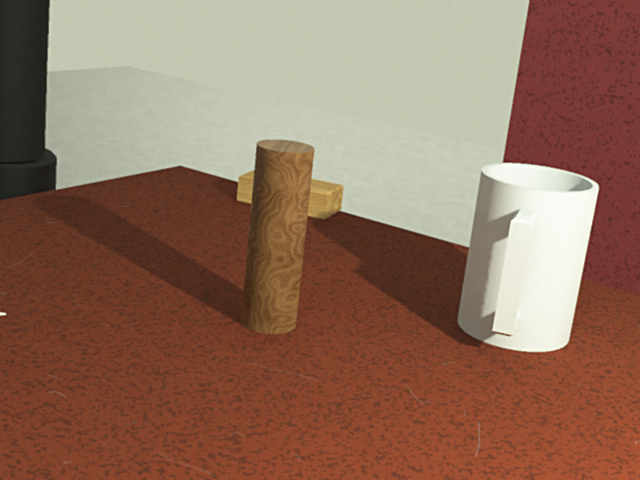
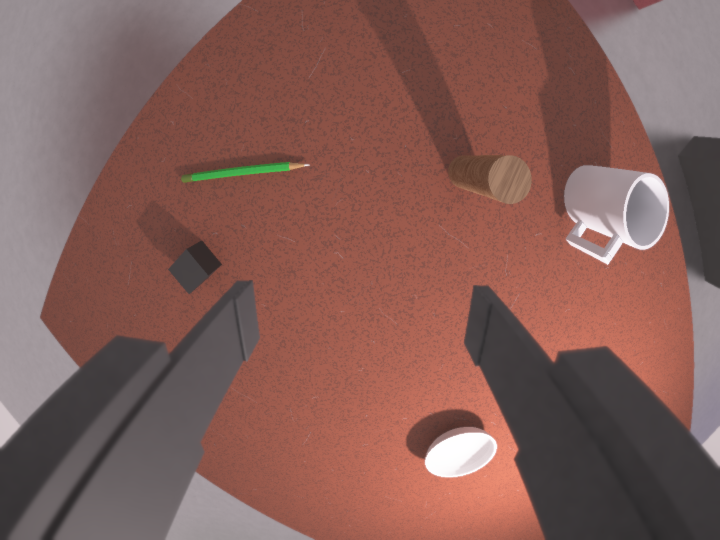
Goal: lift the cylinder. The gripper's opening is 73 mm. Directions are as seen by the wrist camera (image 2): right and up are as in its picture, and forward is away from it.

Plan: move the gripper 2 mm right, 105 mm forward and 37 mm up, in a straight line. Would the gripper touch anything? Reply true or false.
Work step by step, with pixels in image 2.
Path of the gripper's tip: (362, 314) to (364, 236)
Height above the table: 225 mm to 113 mm
Nothing is in the way.
Answer: false

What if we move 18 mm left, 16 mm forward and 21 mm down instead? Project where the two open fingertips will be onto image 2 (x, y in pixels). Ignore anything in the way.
(229, 354) and (408, 362)

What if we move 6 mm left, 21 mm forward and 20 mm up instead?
(258, 254) and (437, 258)

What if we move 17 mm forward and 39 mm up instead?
(270, 208) and (453, 211)

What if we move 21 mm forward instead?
(272, 303) and (451, 307)
